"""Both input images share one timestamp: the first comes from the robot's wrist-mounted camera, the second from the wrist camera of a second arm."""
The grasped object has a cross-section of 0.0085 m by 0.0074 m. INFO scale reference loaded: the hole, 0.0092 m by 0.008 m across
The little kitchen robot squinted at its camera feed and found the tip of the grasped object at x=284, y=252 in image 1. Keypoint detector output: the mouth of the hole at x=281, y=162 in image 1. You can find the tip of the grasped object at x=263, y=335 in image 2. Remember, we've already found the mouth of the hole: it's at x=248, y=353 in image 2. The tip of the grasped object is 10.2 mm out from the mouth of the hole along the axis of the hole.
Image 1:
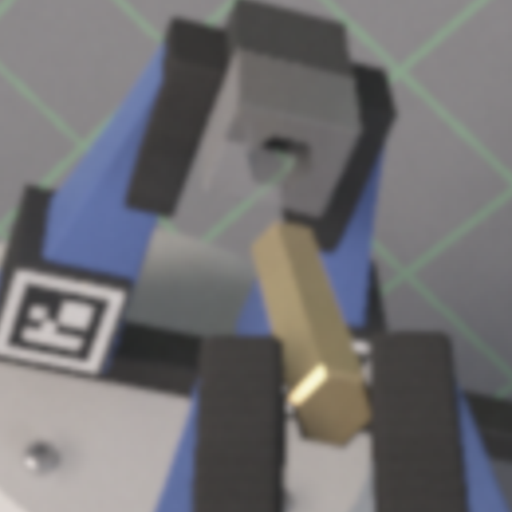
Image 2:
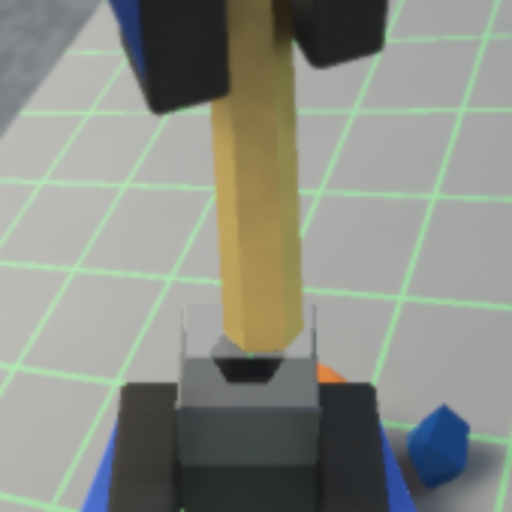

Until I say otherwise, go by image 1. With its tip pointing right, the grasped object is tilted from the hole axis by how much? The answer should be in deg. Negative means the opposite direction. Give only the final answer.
-6

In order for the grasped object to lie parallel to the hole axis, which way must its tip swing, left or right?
right

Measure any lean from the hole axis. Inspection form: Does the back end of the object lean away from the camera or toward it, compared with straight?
The back end leans 22° toward the camera.

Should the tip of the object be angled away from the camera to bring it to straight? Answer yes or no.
no

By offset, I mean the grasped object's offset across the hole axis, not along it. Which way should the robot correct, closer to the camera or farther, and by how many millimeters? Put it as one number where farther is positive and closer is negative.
-5.2 mm

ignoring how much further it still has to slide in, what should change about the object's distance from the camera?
make it closer

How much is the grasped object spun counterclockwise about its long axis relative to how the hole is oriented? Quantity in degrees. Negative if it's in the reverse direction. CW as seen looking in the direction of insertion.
2

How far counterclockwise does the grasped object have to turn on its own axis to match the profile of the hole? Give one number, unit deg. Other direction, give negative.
-2

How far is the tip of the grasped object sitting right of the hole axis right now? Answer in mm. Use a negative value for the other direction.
-0.3
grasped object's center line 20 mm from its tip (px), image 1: x=306, y=323
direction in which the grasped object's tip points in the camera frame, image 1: [-0.12, -0.12, 0.99]
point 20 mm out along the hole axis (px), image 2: x=248, y=238
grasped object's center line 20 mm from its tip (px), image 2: x=255, y=161
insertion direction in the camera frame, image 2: [0.00, 0.79, 0.62]
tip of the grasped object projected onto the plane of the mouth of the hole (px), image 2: x=263, y=391
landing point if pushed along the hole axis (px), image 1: x=281, y=194
